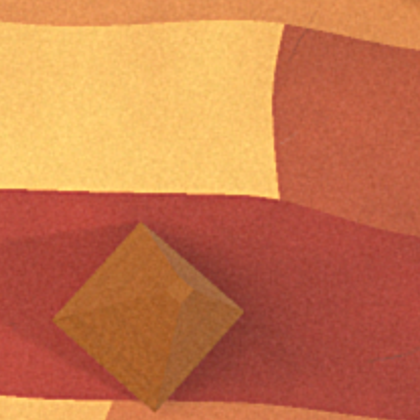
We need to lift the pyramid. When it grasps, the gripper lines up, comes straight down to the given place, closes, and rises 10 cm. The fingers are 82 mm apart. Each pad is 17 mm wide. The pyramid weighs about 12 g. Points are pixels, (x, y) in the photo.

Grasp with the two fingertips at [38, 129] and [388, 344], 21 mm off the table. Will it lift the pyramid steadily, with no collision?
No.
